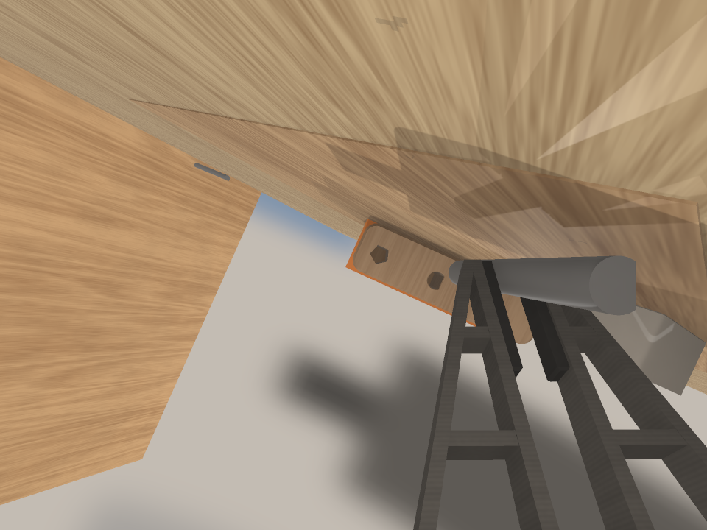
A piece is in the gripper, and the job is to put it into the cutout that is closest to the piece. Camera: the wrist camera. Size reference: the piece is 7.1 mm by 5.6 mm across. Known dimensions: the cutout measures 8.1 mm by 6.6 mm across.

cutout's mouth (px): x=436, y=280
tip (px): x=460, y=272
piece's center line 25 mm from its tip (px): x=491, y=275
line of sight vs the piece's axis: 15.3°
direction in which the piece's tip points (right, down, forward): [-0.02, 0.00, 1.00]
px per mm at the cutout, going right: 2.2

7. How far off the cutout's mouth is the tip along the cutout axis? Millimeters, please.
Can't tell exactly from nearly end-on: about 72 to 93 mm. A look from the side would help.
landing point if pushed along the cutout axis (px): x=424, y=266
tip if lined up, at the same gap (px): x=480, y=295

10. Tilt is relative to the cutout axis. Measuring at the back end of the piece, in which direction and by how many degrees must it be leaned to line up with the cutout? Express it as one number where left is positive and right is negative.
+3.1°

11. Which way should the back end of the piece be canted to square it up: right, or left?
It should be canted left.

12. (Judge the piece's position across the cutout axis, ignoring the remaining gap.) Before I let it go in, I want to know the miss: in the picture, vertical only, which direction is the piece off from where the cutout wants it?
Up

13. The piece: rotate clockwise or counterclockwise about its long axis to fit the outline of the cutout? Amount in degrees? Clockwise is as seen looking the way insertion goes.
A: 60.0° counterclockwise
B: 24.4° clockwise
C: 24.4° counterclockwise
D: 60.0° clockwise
B

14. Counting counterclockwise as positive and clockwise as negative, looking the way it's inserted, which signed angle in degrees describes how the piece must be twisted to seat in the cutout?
-24.4°
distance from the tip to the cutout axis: 8 mm
